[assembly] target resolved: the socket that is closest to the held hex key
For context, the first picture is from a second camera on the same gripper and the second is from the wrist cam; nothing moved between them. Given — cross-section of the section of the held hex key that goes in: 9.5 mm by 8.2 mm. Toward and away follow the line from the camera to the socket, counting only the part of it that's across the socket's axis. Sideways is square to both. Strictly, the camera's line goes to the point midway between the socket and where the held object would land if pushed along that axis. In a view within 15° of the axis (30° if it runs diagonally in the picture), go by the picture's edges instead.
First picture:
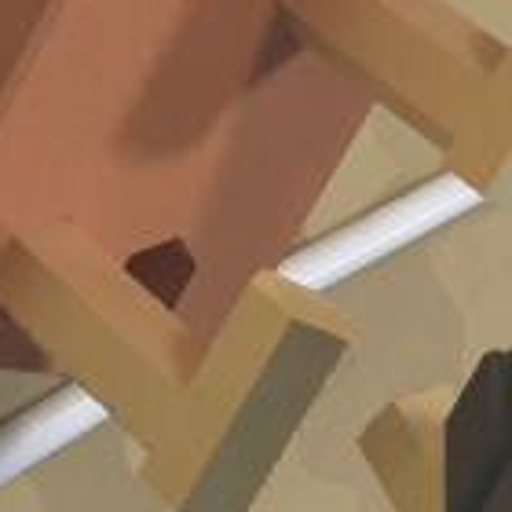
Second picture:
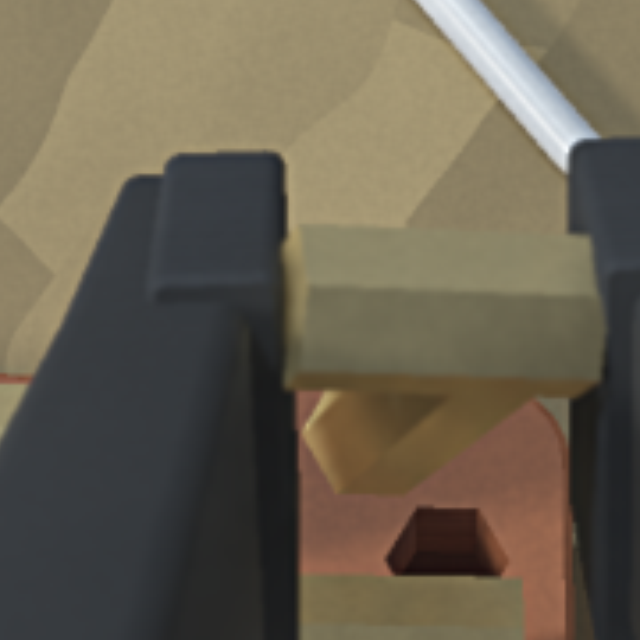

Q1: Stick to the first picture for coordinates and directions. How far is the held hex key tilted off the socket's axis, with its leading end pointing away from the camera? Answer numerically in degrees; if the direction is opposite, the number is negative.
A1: 3

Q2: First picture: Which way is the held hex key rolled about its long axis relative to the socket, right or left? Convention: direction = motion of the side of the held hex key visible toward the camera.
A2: Left

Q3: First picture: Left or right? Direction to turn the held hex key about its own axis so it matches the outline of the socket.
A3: Right

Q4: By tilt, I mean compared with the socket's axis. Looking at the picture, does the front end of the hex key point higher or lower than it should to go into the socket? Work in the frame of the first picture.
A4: higher

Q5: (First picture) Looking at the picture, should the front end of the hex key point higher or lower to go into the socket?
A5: lower

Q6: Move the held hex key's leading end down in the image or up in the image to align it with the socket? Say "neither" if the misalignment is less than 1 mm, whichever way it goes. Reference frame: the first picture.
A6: Down
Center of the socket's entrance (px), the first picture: (150,285)
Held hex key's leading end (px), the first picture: (408,420)
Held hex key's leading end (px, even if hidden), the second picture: (367,436)
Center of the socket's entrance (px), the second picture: (447,560)
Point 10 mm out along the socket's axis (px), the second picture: (449,519)
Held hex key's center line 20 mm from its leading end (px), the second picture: (438,372)
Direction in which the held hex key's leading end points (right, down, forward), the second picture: [-0.23, 0.35, 0.91]
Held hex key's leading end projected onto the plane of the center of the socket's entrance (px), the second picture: (371,561)
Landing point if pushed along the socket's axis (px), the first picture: (183,225)

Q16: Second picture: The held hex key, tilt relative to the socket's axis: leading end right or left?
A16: Left

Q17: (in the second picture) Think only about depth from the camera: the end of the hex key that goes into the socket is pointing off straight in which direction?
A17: Away from the camera

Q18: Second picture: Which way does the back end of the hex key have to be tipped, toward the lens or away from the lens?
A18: Away from the lens
